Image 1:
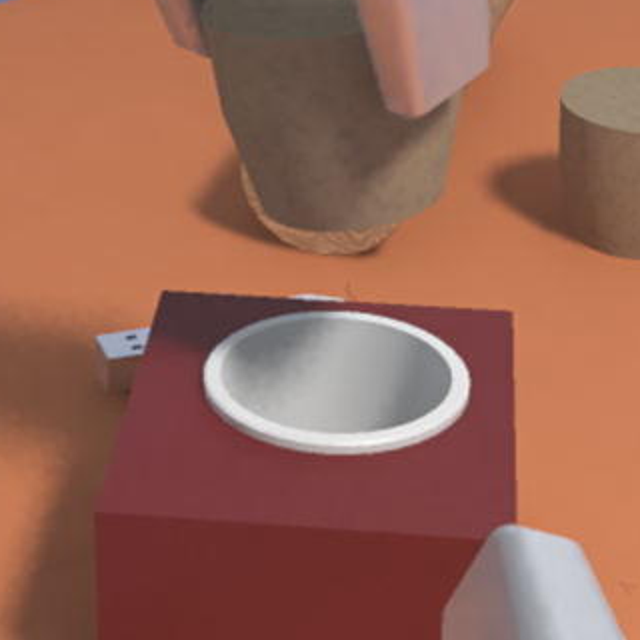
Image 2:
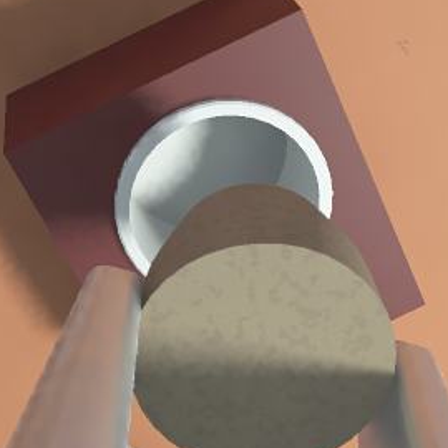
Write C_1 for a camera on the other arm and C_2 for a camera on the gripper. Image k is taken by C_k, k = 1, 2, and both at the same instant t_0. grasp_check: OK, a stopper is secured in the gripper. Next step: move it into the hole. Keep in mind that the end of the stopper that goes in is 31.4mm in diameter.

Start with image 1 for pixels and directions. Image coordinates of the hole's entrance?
(336,372)

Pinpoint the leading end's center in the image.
(352,194)

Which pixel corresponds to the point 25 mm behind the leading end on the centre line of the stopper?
(333,13)

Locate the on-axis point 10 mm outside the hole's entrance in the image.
(338,309)

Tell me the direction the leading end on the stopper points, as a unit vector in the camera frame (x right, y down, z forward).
[0.13, 0.88, 0.45]

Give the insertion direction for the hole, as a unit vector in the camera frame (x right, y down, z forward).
[0.00, 0.87, 0.49]

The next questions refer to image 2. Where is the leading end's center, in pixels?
(253,260)

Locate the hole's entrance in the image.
(225,207)

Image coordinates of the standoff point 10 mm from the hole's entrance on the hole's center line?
(235,231)

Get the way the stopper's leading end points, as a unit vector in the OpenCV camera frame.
[-0.05, -0.46, 0.89]

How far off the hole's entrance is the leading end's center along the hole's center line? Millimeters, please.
26.2 mm

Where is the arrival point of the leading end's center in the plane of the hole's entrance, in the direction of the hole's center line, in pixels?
(225,192)

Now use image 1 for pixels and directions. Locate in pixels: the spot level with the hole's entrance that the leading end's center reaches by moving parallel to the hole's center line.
(345,364)

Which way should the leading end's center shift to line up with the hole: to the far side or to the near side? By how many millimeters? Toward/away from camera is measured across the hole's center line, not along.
near side, 2.4 mm

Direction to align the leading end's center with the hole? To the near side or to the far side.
near side

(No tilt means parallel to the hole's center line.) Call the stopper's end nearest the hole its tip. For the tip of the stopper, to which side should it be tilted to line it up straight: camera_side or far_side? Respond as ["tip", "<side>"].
["tip", "far_side"]

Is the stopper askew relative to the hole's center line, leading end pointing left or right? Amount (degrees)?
right, 7.8°

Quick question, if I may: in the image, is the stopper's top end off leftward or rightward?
It is off 7.8° leftward.

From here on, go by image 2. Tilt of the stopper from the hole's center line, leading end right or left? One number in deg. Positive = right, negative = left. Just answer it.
8.0

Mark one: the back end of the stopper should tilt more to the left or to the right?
right
